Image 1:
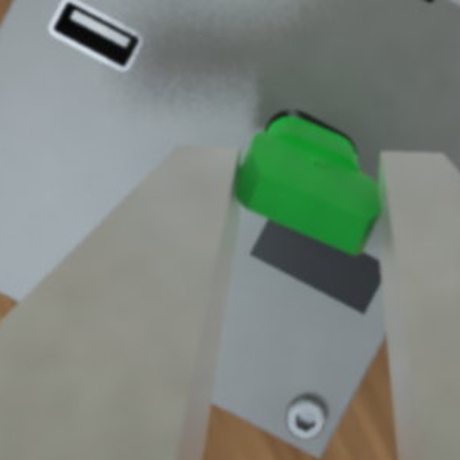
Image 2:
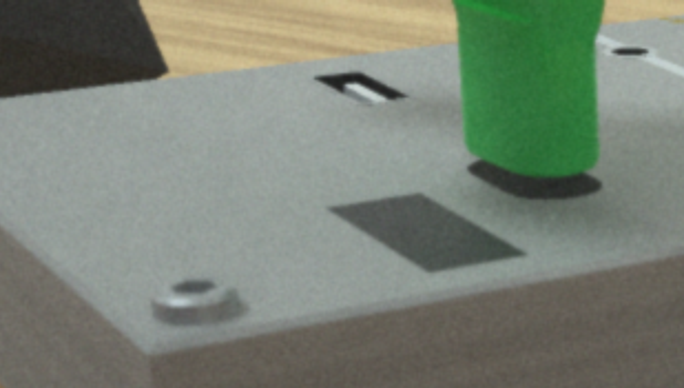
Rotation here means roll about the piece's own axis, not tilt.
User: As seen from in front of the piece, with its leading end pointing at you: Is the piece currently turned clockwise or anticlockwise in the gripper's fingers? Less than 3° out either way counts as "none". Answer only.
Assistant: Anticlockwise
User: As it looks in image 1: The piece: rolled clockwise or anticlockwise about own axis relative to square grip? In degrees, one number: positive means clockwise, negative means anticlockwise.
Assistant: +22
